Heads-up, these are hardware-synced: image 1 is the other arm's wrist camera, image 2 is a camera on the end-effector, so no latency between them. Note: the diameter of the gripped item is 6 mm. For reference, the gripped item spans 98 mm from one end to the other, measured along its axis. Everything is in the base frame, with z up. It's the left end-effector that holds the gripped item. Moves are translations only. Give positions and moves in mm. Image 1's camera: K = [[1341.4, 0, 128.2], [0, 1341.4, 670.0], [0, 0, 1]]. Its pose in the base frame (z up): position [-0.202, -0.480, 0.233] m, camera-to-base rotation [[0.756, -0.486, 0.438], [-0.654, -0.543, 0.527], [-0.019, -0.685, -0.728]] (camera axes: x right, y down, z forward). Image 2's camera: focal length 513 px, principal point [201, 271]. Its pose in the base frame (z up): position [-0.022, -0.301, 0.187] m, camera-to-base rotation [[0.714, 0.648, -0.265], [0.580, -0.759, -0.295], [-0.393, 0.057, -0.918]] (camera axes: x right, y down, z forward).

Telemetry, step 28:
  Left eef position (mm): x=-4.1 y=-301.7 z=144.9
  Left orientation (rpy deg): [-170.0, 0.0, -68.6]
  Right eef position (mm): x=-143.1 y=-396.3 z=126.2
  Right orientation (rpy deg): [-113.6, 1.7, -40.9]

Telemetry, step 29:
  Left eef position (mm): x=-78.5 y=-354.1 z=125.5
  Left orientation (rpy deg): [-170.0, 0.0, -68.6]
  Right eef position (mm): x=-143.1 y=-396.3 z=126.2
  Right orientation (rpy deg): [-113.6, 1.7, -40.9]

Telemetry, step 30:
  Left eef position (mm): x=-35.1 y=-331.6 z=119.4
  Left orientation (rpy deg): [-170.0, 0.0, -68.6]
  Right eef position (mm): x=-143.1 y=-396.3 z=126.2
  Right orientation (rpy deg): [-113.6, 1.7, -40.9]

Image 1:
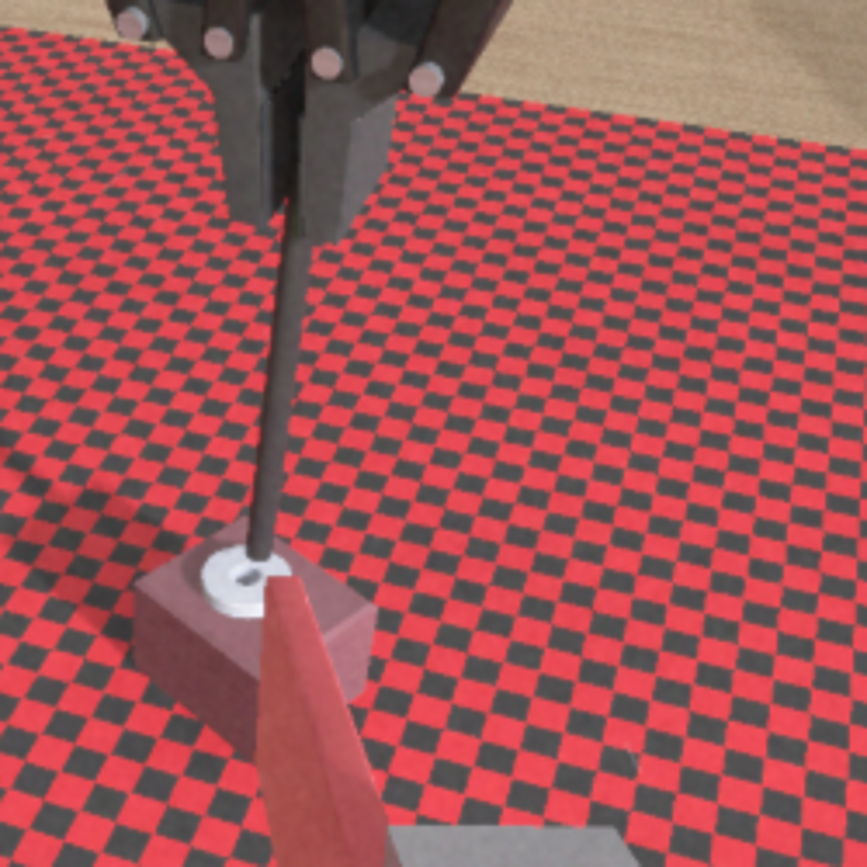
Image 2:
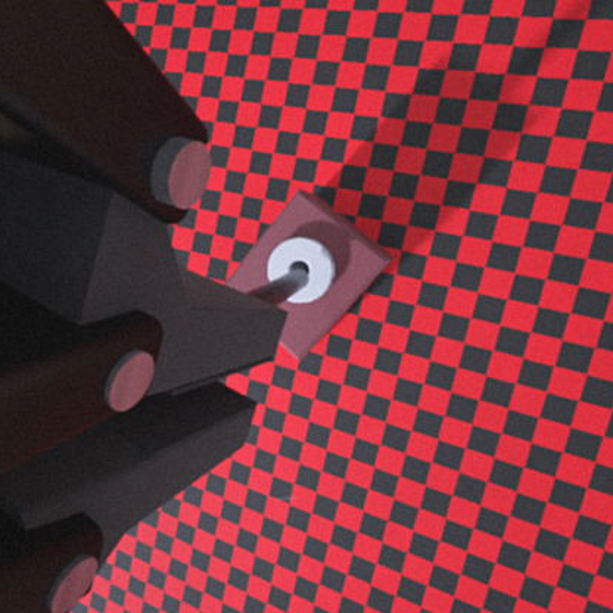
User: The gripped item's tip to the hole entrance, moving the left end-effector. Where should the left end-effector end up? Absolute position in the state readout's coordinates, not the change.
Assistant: x=-37.4 y=-330.5 z=113.7
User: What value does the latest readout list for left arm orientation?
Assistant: [-170.0, 0.0, -68.6]
